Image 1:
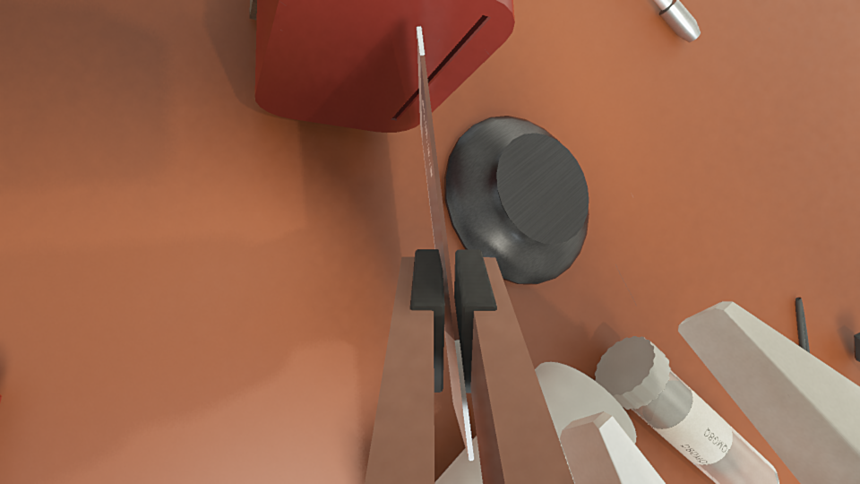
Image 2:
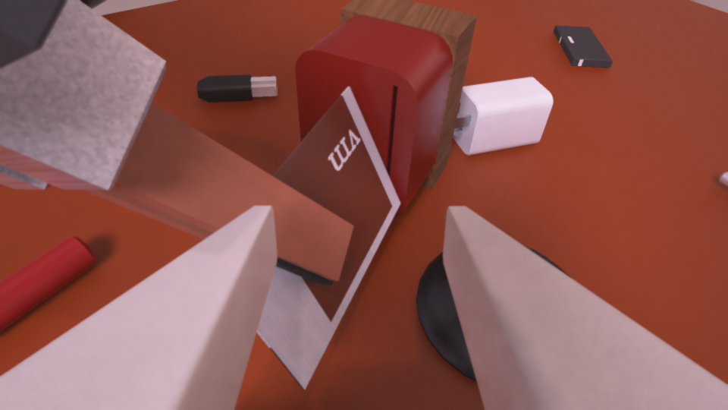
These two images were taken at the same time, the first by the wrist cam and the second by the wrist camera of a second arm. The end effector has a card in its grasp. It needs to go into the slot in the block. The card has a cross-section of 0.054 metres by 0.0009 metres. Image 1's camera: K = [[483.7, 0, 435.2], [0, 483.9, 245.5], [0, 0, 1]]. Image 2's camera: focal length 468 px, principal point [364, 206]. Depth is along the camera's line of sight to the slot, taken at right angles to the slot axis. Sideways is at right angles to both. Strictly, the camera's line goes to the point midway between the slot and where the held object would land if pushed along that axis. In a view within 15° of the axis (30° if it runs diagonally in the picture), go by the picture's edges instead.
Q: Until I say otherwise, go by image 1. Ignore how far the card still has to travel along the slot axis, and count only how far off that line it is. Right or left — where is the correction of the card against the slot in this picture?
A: Right
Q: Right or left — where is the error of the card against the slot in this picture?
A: Left
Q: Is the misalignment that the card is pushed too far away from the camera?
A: No
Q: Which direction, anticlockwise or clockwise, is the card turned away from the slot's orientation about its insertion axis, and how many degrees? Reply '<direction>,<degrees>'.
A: anticlockwise,25.6
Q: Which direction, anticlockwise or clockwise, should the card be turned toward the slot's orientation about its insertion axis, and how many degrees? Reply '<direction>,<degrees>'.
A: clockwise,25.6
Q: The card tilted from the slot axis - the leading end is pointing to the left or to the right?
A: left
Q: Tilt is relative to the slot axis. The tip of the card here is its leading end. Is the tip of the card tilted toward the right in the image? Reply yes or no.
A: no
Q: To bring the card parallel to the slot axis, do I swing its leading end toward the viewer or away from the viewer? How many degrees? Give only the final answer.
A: away, 2.8°
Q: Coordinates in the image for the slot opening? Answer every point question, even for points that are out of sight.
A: [431, 77]
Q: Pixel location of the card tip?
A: [420, 86]
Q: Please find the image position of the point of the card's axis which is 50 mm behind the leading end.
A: [443, 276]
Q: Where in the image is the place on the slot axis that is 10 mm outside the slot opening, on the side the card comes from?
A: [433, 112]
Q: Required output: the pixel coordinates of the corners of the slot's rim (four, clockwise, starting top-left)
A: [481, 18], [486, 20], [397, 118], [393, 118]
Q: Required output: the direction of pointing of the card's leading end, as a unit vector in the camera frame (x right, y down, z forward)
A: [-0.12, -0.98, 0.13]
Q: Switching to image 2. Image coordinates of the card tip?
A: [376, 149]
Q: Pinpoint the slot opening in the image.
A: [389, 149]
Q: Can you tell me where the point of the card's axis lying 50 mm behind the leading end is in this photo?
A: [318, 238]
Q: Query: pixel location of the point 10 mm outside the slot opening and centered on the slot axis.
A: [378, 163]
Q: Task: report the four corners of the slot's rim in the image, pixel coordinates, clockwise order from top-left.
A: [393, 88], [396, 89], [387, 199], [384, 198]
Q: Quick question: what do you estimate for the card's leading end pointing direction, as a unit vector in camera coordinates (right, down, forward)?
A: [0.38, -0.64, 0.66]
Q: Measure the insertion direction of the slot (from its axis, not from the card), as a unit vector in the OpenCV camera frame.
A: [0.46, -0.61, 0.65]
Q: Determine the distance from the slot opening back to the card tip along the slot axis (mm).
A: 3.9 mm
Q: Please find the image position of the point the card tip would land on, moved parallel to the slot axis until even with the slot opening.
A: [380, 144]
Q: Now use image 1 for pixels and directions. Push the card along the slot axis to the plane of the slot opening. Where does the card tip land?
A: [420, 72]
